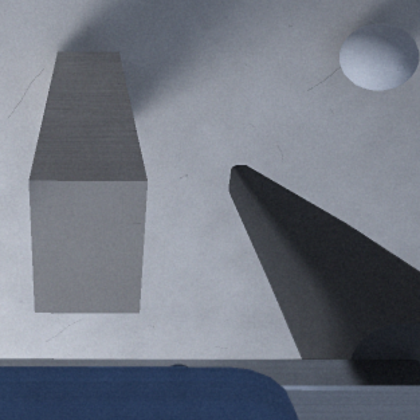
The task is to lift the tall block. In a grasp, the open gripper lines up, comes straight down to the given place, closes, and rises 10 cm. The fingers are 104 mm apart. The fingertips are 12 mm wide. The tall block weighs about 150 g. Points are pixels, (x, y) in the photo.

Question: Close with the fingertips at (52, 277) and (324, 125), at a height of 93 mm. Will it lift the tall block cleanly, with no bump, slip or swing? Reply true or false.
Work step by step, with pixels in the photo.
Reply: Way in: clear.
The fingers overlap it by 23 mm from their tips.
They only catch its edge, so the first finger pushes it aside.
Answer: false
